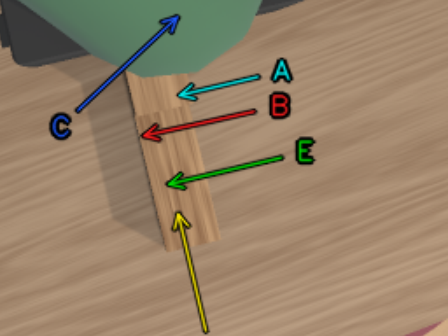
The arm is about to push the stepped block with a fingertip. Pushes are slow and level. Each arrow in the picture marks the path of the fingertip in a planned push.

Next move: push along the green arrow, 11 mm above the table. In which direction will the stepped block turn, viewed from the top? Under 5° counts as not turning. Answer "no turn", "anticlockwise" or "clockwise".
clockwise
